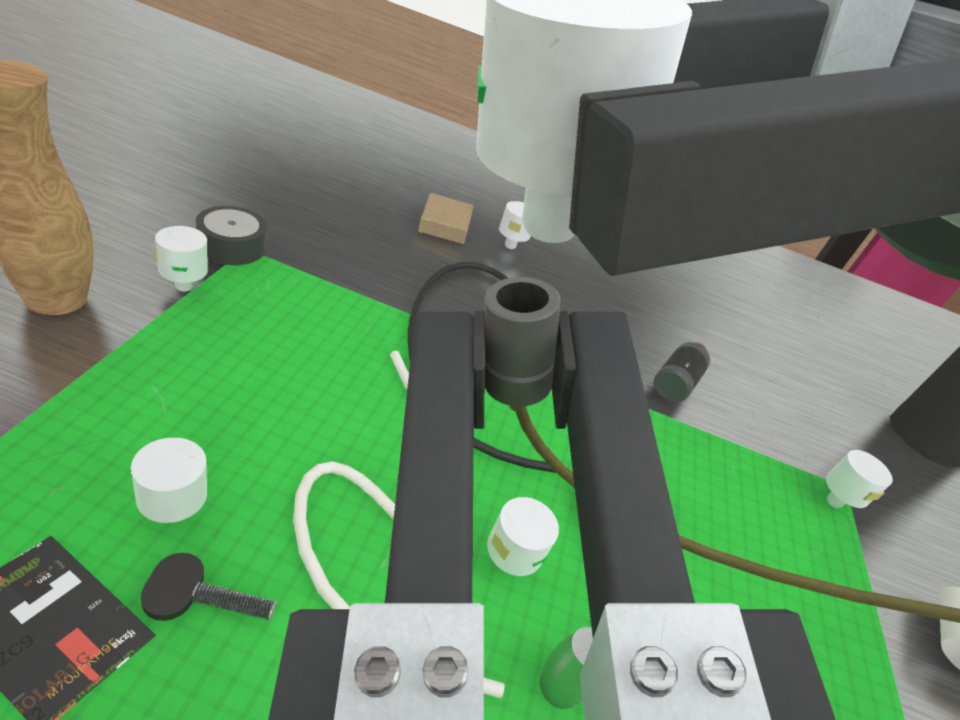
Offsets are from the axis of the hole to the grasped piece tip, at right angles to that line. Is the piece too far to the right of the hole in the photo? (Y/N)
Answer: Y

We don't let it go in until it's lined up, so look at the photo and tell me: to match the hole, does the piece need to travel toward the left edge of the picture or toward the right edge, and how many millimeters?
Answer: Toward the left edge, 4.1 mm

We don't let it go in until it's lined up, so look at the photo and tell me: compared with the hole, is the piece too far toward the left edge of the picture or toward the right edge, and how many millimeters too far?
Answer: Toward the right edge, 4.1 mm

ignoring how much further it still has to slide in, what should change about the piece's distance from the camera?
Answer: make it farther

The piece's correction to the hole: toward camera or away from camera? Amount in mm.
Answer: Away from camera, 3.2 mm.

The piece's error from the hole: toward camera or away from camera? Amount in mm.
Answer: Toward camera, 3.2 mm.

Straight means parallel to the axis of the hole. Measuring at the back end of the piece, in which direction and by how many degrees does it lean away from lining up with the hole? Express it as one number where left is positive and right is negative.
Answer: -4°

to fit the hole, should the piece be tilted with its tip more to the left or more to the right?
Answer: right
